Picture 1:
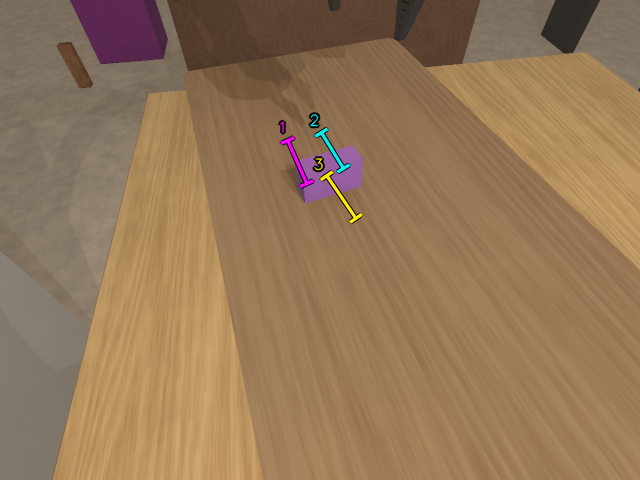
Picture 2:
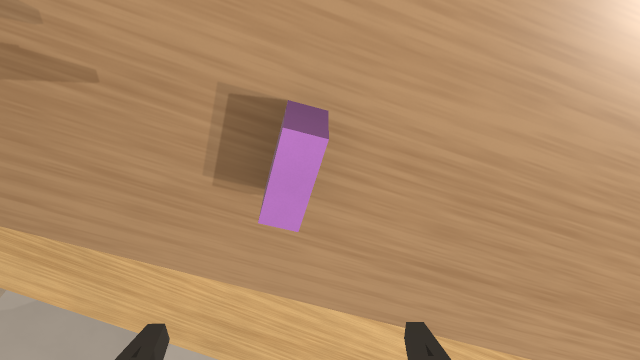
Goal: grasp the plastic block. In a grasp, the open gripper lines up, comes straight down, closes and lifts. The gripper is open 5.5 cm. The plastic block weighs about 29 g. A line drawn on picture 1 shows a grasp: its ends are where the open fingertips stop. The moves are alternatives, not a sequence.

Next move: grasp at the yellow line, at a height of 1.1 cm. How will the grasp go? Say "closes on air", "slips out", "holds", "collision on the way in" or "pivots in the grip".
collision on the way in

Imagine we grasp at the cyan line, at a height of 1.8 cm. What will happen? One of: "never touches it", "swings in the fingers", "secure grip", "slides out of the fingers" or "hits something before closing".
hits something before closing
